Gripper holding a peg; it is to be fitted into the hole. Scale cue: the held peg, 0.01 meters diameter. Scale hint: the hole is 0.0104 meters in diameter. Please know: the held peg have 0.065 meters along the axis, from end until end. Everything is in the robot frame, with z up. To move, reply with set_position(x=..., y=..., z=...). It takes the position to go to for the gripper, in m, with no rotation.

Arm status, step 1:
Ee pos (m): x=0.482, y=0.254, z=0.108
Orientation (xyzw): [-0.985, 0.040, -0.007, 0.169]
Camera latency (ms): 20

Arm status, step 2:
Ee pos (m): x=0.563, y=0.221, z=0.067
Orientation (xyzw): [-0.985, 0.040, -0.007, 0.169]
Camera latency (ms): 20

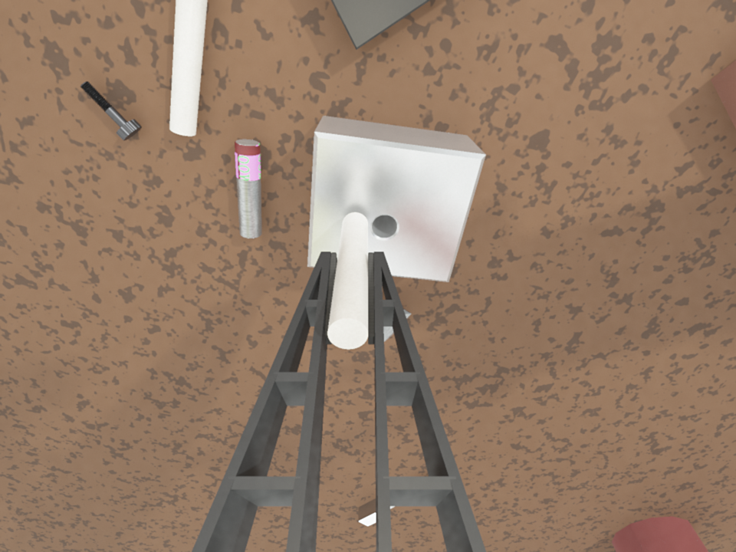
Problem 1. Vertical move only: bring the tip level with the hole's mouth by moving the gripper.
set_position(x=0.563, y=0.221, z=0.063)
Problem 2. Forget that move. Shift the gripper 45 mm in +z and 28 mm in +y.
set_position(x=0.563, y=0.249, z=0.112)
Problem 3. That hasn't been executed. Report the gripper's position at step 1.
x=0.482, y=0.254, z=0.108
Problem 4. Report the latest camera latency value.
20 ms
